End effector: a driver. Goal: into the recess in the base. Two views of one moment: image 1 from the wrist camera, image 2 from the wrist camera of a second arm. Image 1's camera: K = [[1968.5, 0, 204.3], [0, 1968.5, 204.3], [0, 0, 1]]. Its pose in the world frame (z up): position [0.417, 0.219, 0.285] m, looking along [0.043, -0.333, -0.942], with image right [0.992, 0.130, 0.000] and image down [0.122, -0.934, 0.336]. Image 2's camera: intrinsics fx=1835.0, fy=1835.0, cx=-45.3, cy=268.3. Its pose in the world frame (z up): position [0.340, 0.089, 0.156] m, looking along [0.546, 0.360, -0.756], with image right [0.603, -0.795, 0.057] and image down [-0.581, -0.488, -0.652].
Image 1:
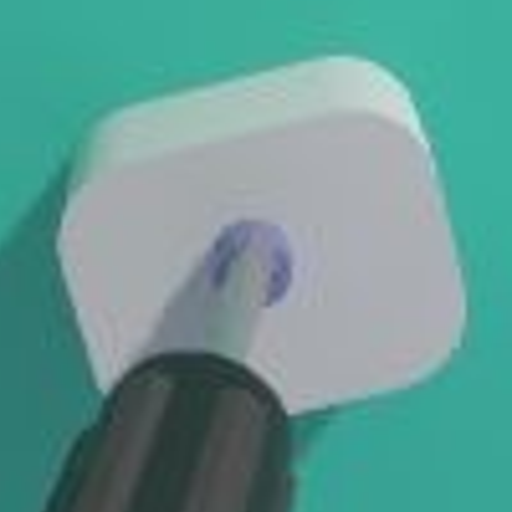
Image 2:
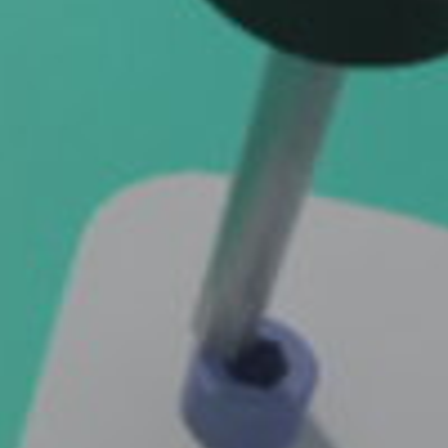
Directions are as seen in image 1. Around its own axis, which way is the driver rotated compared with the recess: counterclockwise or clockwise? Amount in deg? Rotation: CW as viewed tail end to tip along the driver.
Clockwise, 1°

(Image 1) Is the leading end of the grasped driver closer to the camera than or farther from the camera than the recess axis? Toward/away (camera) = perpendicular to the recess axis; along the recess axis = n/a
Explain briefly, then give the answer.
Image 1: tip at [257, 252], recess at [252, 274]
Image 2: tip at [222, 335], recess at [255, 361]
Let g be the gap along the axis, d the offset away from image 1's camera, and s the offset to the right in image 1
s ≈ 0.8 mm
In image 1 it looks -3.0 mm out along the axis: 0.37 g + 0.93 d = -3.0
In image 2 it looks 1.3 mm out along the axis: 0.64 g - 0.09 d + 0.76 s = 1.3
Solving: g = 0.6 mm, d = -3.5 mm
Answer: Closer

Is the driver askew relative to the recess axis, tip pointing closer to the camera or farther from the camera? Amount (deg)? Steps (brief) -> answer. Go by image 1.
Tip at [257, 252]
50 mm back along its center line: [198, 430]
If it were straight, that would be at [268, 411]
The difference has a component of 17.4 px farther from the camera
At about 8.02 px/mm, that's 17.4 / 8.02 = 2.2 mm
Its tail end leans asin(2.2 / 50) = 3° that way, so its tip points closer to the camera
Answer: Closer, 3°

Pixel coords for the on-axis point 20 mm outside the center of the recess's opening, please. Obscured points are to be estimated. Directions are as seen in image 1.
[256, 332]

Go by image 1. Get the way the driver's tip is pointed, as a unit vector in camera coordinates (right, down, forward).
[0.16, -0.38, 0.91]

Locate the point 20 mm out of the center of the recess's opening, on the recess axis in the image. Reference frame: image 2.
[302, 201]

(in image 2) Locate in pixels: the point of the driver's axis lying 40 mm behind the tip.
[311, 45]

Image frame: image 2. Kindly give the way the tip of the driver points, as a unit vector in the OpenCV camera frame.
[-0.03, 0.52, 0.85]

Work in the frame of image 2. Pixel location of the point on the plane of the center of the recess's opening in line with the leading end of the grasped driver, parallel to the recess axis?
[221, 339]

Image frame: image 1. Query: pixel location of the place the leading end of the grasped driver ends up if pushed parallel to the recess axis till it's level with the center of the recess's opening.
[257, 250]
